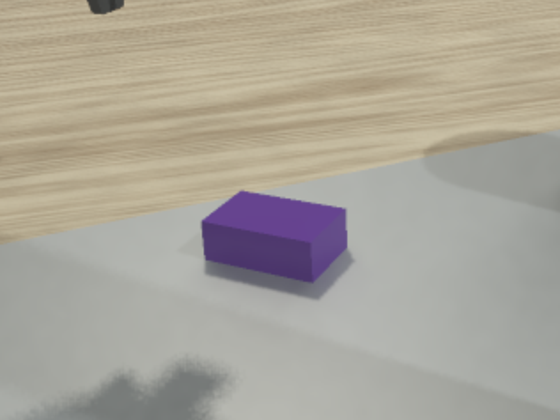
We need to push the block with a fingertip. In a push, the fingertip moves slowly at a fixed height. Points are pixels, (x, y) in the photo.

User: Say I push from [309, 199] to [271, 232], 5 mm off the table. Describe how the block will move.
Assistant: It slides, and turns counterclockwise by about 15° (seen from above).
